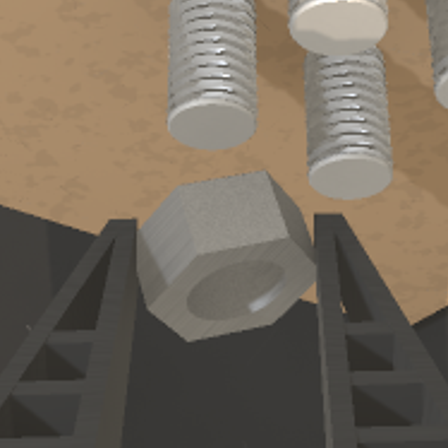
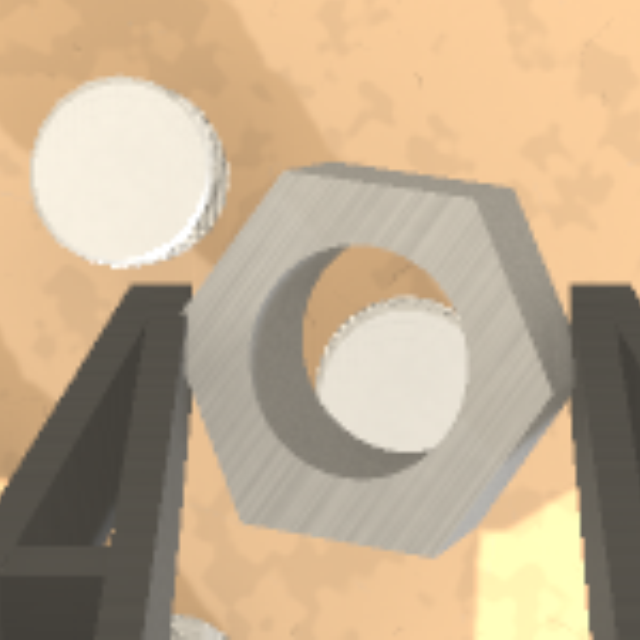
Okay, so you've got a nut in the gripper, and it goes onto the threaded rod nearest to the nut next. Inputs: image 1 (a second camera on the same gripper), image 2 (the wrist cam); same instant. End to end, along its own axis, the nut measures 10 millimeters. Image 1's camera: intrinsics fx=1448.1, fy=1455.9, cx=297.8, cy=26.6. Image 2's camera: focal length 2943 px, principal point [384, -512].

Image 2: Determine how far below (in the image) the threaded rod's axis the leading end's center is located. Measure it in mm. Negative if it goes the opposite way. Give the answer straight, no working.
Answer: -4
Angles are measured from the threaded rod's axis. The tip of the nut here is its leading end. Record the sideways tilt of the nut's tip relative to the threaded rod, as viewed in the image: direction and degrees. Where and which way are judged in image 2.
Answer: Right, 15.2°
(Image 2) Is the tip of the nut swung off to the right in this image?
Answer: Yes.
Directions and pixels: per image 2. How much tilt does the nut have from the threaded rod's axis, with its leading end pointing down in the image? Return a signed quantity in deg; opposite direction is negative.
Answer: -4.2
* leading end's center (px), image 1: [215, 222]
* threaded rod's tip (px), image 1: [212, 127]
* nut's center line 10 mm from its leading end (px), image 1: [236, 289]
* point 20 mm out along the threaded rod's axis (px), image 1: [211, 269]
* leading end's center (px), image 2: [404, 340]
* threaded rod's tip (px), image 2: [407, 401]
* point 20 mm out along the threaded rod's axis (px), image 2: [410, 421]
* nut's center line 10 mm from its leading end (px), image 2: [358, 360]
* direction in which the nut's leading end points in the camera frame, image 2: [0.26, 0.16, 0.95]
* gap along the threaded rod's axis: 11 mm
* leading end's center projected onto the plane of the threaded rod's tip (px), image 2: [403, 334]
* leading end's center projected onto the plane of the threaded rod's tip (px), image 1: [215, 144]
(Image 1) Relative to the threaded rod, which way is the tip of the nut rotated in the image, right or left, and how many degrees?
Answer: Left, 15.0 degrees
